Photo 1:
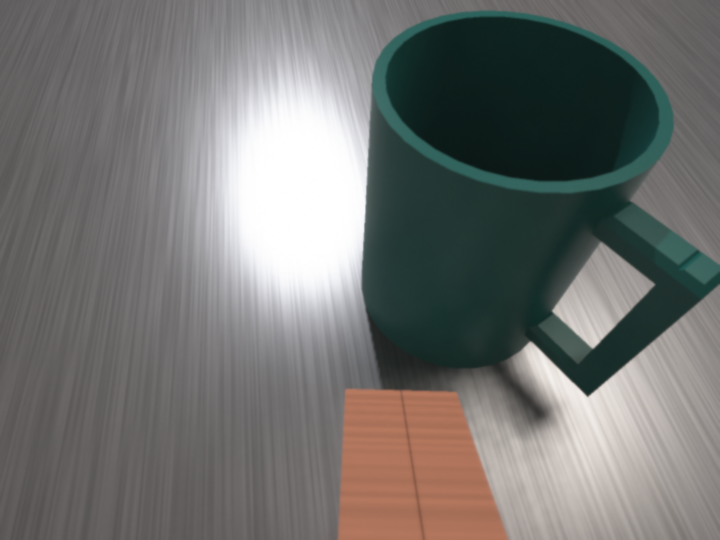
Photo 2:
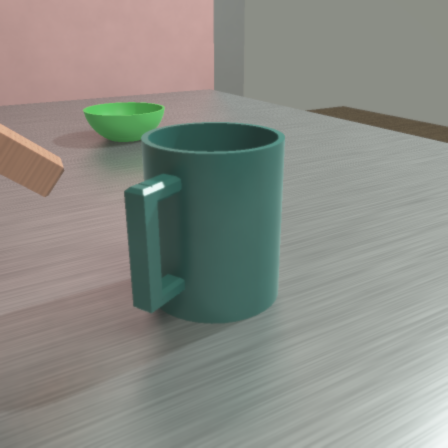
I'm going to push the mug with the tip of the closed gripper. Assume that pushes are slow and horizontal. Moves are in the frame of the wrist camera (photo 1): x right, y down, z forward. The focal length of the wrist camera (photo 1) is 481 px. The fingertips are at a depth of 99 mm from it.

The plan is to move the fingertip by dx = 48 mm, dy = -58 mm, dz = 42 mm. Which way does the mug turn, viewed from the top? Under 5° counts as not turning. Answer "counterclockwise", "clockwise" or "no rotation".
counterclockwise

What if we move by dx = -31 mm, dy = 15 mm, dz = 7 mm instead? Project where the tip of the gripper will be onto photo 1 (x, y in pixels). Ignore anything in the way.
(254, 487)

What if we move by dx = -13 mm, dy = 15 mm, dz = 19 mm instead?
(337, 463)
